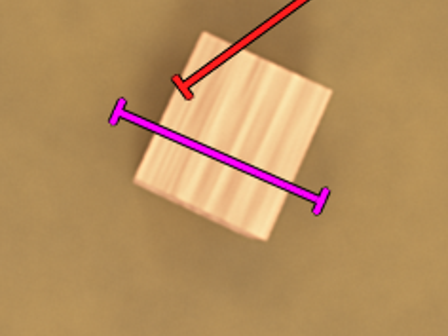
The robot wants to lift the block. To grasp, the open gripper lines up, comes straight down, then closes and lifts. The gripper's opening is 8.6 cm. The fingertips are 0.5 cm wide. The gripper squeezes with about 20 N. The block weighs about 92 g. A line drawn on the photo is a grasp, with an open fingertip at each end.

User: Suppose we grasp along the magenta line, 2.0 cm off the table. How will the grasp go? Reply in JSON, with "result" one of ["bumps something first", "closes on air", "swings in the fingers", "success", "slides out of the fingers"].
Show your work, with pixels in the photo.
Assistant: Open fingertips: [117, 111] and [321, 201]
Way in: clear.
The fingers overlap it by 3.0 cm from their tips.
Width at the pads: 5.1 cm
Once gripped, the pads press on it head-on.
Weight: about 92 g
Center of mass: [226, 139], 0.7 cm horizontally from the middle of where it's gripped
The pads can hold that.
Answer: {"result": "success"}
